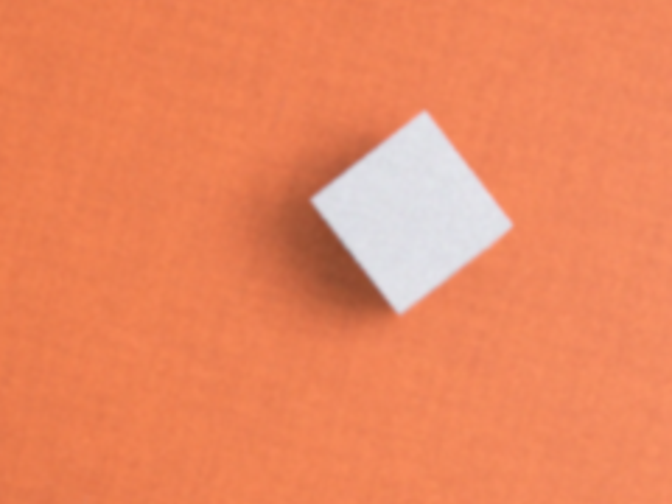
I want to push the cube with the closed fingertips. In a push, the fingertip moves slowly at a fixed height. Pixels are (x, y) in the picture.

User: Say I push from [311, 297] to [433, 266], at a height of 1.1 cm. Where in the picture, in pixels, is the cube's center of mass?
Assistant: [411, 219]

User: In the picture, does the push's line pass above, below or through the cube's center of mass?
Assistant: Below it

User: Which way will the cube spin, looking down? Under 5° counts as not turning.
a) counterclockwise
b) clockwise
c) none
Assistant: a
